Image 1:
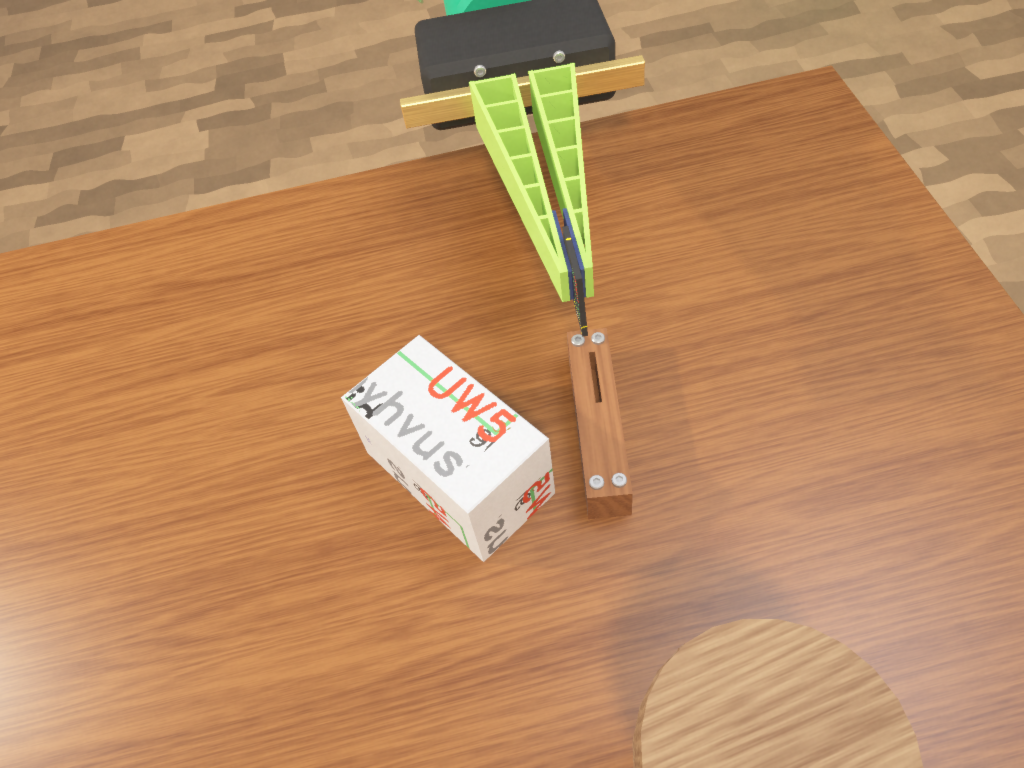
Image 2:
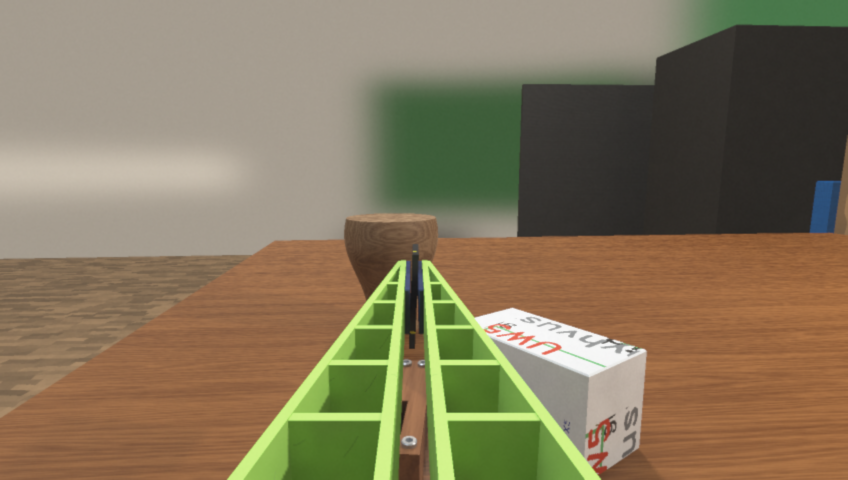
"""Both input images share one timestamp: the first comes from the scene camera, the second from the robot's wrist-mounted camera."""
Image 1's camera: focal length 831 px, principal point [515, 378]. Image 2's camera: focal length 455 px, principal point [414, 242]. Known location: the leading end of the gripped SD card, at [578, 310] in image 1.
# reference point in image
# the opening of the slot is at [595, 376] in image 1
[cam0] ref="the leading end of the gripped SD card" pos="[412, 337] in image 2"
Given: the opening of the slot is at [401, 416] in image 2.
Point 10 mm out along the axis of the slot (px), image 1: [595, 361]
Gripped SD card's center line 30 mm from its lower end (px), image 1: [572, 255]
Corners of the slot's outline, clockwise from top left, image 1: [588, 351], [594, 351], [602, 401], [595, 402]
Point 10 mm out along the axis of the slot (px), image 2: [401, 391]
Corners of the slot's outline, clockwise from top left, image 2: [401, 400], [407, 400], [400, 434], [393, 434]
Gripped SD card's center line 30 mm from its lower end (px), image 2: [415, 254]
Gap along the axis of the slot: 34 mm
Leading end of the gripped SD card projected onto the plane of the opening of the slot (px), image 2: [412, 425]
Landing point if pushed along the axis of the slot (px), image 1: [581, 365]
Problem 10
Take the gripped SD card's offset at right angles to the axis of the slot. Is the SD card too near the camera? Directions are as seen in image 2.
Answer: Yes
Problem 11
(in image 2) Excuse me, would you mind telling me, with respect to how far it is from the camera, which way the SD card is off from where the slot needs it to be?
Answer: Too near the camera
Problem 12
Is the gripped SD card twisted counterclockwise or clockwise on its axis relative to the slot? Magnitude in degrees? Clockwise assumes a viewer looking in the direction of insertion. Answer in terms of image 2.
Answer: Counterclockwise, 5°
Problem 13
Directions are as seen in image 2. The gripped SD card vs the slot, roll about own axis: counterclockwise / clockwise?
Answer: Counterclockwise
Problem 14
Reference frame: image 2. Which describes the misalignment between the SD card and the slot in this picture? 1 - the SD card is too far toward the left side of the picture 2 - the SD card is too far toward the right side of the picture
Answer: 2
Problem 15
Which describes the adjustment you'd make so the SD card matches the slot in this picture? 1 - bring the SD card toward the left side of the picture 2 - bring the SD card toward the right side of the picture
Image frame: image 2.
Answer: 1
